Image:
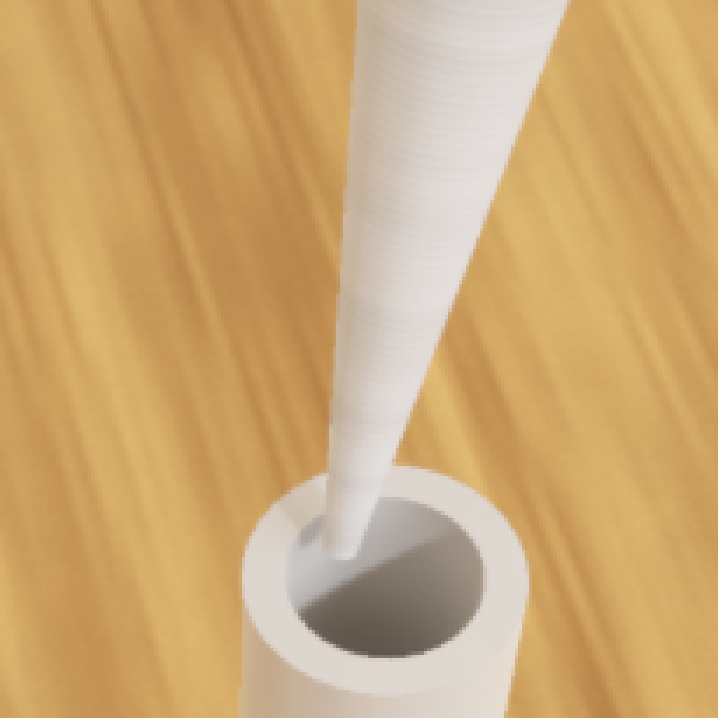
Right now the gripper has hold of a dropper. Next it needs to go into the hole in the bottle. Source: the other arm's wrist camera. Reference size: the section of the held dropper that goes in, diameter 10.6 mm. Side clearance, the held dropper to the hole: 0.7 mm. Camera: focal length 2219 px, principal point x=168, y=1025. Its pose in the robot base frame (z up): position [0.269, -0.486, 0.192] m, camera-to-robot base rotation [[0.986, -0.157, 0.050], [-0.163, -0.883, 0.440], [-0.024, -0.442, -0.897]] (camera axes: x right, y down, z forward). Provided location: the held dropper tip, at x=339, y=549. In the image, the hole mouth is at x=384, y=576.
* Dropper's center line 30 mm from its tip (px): x=445, y=65
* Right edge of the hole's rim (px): x=485, y=583
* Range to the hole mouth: 13.7 cm
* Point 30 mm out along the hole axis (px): x=424, y=186
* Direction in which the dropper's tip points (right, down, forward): [-0.12, 0.65, 0.75]
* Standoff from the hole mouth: 0.5 mm
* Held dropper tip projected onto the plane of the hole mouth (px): x=339, y=553
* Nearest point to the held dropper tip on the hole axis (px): x=385, y=571
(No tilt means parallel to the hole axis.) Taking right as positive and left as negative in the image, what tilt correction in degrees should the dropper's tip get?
7°
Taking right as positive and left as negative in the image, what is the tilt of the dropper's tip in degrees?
-7°
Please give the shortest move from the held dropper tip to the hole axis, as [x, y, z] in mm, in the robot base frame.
[2.4, -2.2, 0.0]
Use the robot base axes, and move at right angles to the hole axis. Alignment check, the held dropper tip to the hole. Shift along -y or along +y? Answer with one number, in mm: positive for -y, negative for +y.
2.2
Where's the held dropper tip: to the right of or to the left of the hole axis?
Left
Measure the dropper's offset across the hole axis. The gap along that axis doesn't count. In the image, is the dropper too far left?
Yes
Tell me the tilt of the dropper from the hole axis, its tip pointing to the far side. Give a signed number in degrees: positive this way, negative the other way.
-15
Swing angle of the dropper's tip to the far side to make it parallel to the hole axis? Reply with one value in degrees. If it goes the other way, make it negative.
15
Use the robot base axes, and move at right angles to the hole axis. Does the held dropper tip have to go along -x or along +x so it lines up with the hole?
+x
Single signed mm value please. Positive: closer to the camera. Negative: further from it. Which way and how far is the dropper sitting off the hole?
-1.5
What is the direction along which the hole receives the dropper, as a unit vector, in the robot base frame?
[0.00, 0.00, -1.00]
